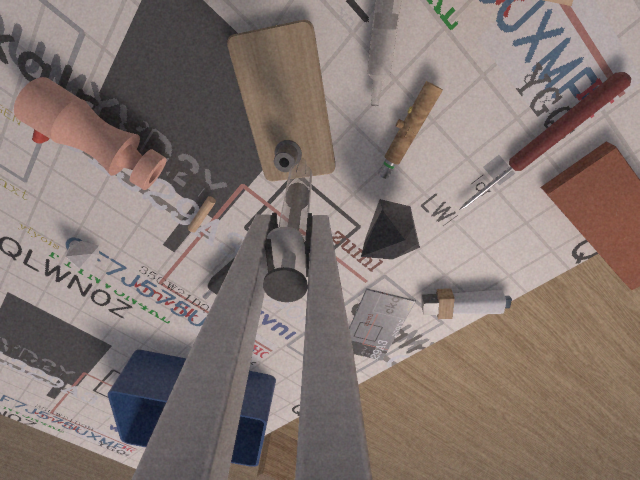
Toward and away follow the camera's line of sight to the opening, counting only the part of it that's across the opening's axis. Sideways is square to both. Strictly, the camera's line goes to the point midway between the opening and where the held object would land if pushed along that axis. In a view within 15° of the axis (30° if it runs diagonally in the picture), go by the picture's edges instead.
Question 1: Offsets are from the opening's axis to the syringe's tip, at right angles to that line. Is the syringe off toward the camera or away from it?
toward

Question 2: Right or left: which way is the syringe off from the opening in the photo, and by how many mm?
Right, 9 mm

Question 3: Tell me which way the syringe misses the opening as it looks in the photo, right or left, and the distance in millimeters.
Right, 9 millimeters

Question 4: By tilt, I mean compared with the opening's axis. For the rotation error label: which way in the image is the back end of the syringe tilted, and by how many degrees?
Right, 5°

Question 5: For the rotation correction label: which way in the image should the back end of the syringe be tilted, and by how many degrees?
Left, 5°
